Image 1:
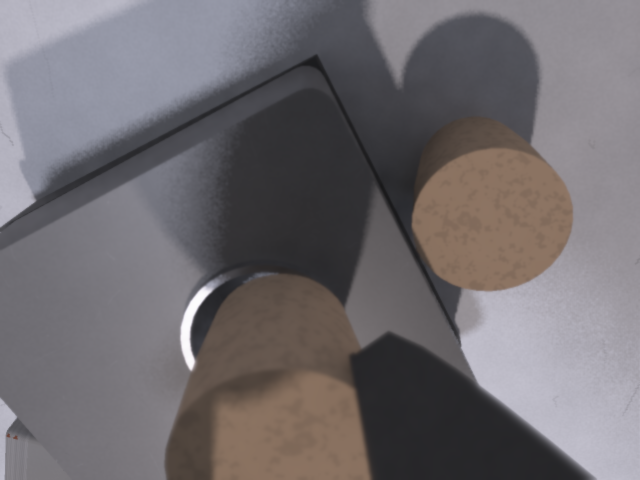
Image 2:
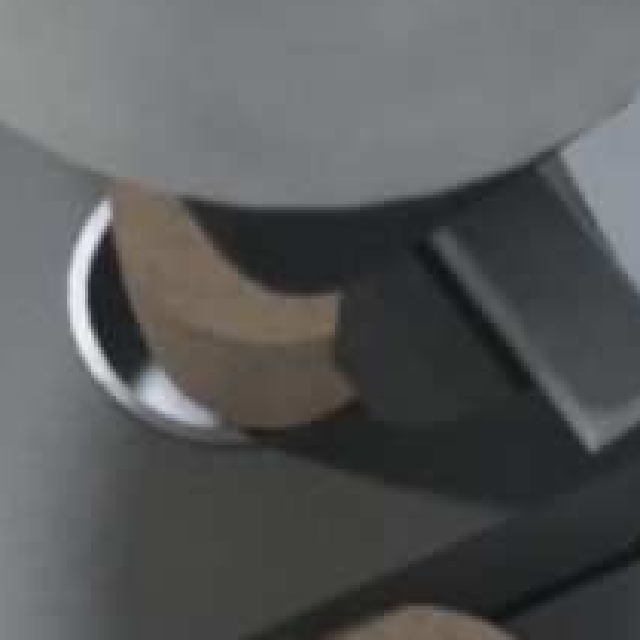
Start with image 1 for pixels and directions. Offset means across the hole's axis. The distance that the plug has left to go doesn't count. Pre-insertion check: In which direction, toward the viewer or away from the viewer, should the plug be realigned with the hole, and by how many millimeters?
Away from the viewer, 4.7 mm
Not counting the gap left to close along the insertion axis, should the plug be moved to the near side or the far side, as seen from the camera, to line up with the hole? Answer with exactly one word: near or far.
far
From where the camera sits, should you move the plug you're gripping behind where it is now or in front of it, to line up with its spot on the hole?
Behind
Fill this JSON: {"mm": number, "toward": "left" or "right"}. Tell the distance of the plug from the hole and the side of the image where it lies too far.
{"mm": 3.3, "toward": "right"}
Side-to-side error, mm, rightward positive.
3.3 mm
